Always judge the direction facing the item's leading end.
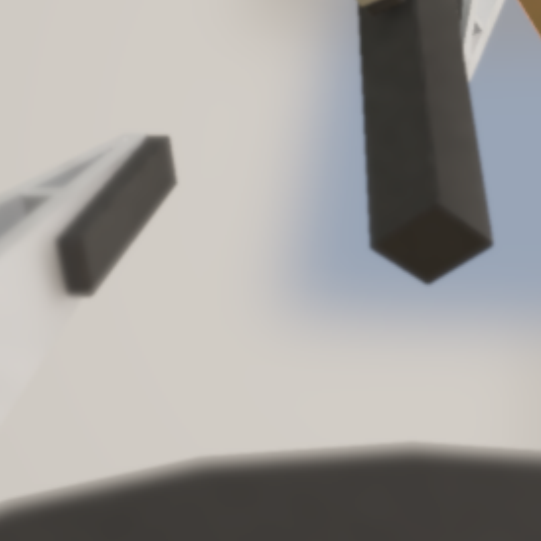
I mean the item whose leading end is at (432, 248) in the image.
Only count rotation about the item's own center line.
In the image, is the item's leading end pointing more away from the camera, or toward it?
Toward
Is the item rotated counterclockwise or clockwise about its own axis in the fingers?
Counterclockwise
